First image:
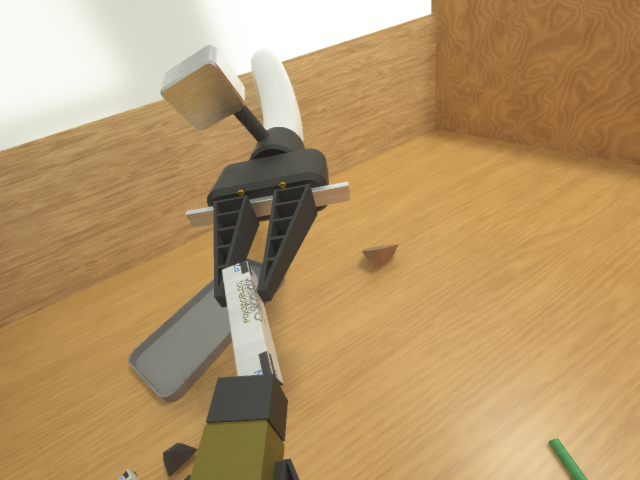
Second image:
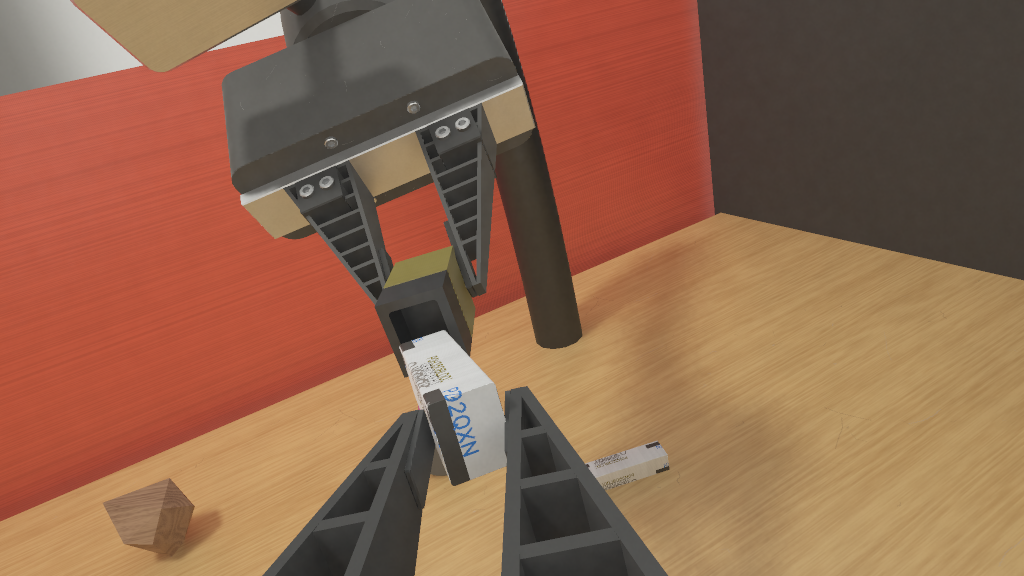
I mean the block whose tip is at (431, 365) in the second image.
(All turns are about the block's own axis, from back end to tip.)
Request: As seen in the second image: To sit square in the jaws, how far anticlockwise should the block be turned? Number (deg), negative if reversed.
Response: -2

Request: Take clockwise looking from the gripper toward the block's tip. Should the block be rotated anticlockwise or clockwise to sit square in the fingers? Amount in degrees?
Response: 2° clockwise
